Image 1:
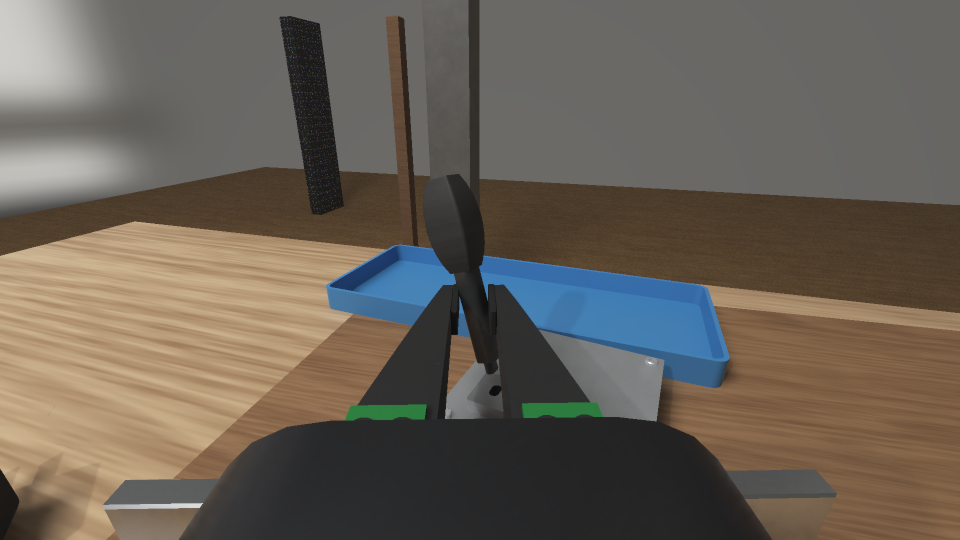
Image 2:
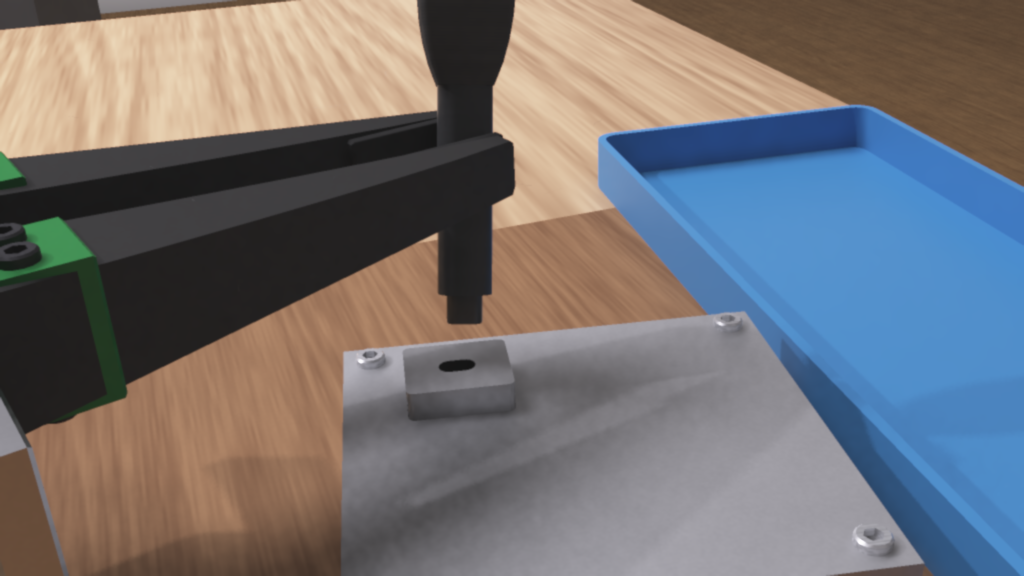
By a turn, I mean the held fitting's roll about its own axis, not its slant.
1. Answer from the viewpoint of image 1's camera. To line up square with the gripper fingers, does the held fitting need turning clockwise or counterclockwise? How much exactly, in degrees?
Counterclockwise, 29°
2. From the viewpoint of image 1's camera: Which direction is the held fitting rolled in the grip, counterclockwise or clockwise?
Clockwise
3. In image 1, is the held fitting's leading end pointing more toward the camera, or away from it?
Away
